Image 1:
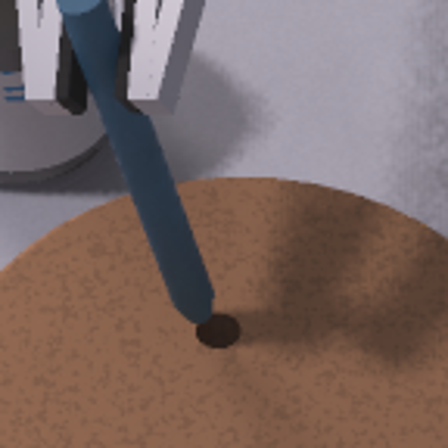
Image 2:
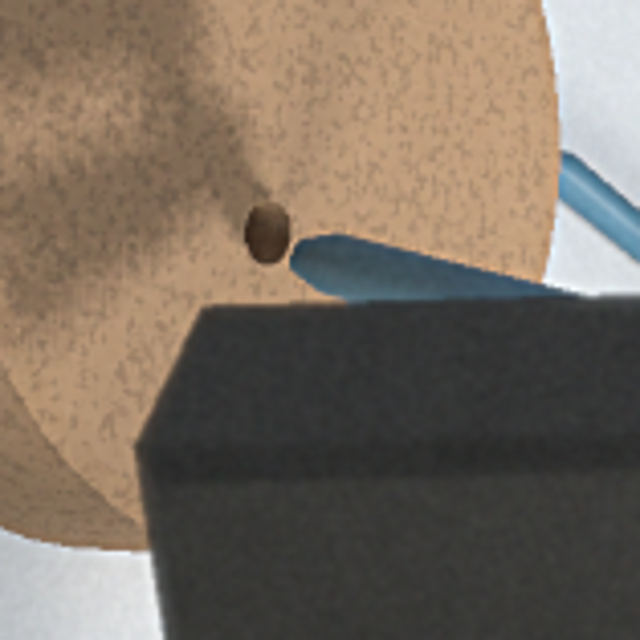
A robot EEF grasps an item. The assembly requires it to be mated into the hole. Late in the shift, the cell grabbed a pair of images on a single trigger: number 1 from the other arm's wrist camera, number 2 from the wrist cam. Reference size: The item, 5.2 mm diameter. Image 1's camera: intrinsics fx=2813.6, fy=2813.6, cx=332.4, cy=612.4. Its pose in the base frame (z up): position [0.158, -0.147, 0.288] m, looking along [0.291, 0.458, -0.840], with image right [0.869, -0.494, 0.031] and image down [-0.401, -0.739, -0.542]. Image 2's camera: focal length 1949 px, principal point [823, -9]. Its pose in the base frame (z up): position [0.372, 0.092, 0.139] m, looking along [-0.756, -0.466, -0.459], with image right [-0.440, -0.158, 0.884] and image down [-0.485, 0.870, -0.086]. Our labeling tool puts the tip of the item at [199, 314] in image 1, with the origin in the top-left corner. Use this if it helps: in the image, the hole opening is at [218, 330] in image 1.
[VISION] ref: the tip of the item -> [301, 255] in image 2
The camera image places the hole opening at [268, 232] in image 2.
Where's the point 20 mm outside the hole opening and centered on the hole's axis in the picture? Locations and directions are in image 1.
[217, 222]
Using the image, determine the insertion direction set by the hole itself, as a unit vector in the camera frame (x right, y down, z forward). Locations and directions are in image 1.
[-0.03, 0.54, 0.84]
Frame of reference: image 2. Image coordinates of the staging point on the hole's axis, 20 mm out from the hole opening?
[458, 225]
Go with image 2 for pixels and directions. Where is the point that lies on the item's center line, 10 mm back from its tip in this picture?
[400, 281]
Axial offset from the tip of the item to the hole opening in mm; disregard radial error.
2.7 mm
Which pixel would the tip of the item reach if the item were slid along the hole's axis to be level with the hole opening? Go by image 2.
[277, 256]
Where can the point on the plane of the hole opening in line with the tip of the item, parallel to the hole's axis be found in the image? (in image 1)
[199, 328]
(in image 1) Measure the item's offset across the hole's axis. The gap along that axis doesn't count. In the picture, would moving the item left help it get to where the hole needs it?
No
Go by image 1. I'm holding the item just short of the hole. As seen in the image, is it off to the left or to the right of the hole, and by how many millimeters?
To the left, 2.2 mm
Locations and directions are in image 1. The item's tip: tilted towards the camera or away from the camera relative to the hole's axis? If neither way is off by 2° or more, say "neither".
Towards
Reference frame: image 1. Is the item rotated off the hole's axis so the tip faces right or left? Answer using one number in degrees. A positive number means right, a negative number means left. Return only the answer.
14
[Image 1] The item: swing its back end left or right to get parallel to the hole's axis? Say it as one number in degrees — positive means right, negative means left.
14
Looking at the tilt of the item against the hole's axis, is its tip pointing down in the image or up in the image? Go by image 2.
Up
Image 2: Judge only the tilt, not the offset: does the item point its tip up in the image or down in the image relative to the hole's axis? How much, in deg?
Up, 13°
